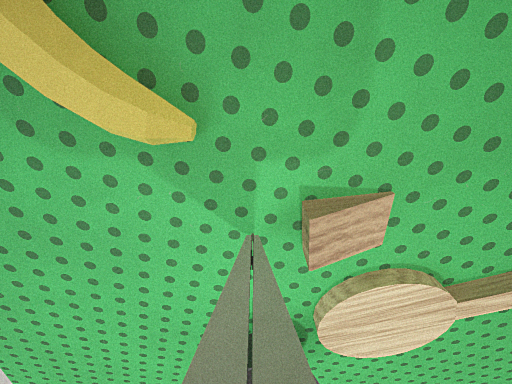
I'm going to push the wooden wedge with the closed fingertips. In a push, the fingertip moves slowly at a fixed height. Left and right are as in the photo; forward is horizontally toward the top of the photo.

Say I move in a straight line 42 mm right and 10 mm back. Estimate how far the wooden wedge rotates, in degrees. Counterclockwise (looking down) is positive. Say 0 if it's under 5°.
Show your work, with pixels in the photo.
The push goes from (252, 243) to (314, 254).
In the photo, it goes mostly right.
The center of mass is at (336, 230). Projected to the push's height, it's at (339, 234).
The push's line passes below the center of mass.
Pushing right, below the center of mass, turns it counterclockwise.
Answer: 12
